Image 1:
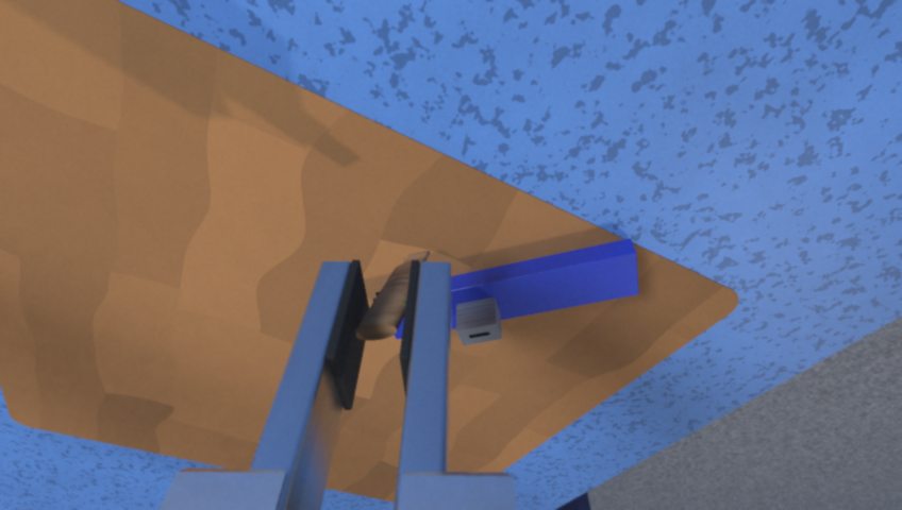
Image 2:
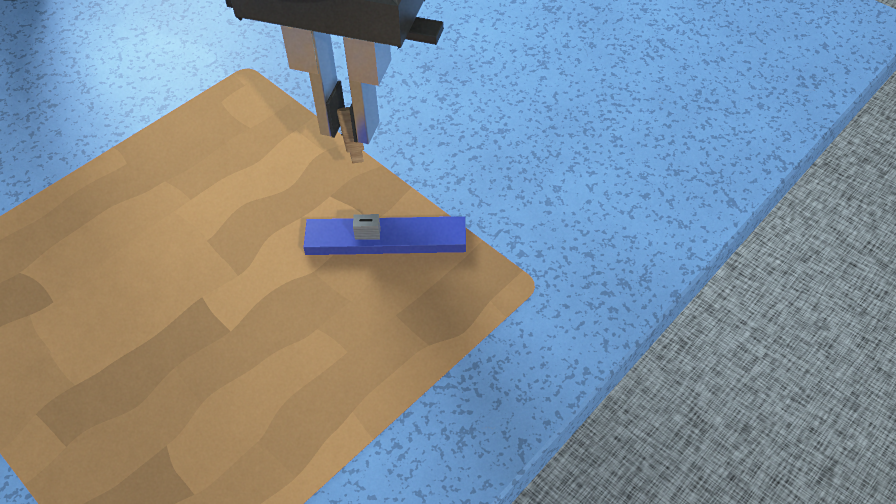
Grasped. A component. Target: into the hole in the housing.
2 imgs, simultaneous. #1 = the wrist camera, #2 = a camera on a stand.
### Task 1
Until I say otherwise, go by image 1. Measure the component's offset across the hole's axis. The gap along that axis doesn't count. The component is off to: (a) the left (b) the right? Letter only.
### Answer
a

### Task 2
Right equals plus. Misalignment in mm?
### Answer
-21.3 mm

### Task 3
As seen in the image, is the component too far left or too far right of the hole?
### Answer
Too far left

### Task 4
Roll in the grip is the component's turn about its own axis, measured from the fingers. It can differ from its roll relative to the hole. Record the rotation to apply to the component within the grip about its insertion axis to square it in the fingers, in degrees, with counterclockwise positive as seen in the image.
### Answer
-19°

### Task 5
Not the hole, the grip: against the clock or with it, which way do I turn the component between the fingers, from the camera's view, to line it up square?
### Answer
with

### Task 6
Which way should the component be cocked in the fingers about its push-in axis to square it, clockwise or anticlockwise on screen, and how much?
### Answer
clockwise, 19°

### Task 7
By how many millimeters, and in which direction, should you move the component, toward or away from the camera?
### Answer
42.1 mm away from the camera

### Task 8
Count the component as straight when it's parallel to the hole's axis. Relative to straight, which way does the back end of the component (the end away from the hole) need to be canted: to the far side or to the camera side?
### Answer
Far side

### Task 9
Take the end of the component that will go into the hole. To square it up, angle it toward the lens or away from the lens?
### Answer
Toward the lens

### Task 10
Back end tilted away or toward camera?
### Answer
toward

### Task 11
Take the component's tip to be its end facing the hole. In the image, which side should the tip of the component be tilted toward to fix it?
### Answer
Left

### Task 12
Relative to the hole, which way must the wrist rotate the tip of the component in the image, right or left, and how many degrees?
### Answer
Left, 11 degrees

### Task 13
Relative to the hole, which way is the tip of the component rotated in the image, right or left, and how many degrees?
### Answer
Right, 11 degrees
